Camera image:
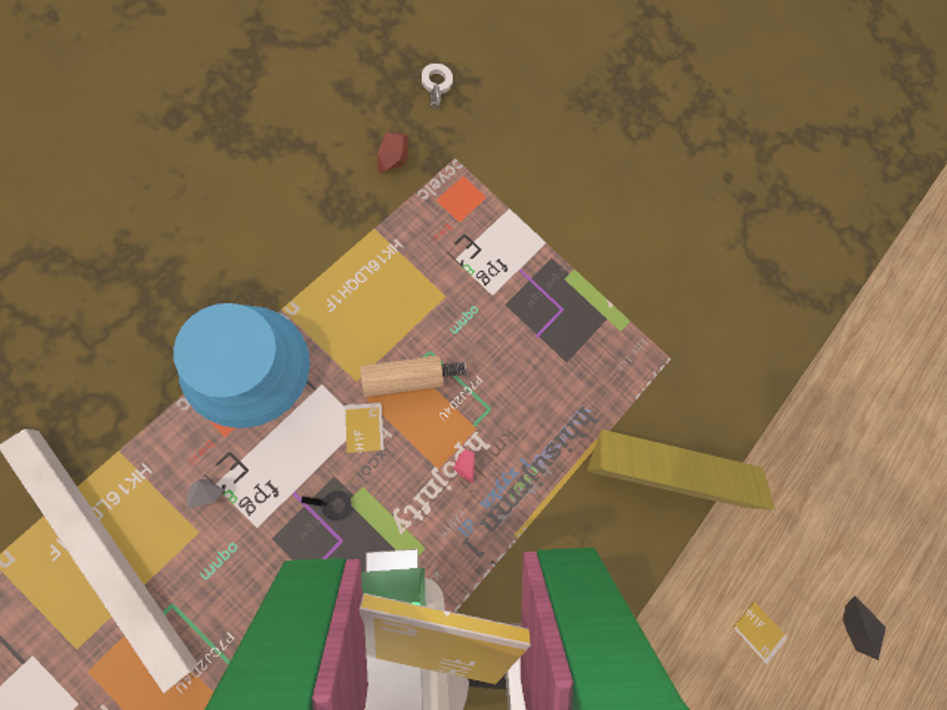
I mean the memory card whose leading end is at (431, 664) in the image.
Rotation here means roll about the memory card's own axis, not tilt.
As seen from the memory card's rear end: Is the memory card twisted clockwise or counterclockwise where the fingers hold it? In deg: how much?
13 degrees clockwise
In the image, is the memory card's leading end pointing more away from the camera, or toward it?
away
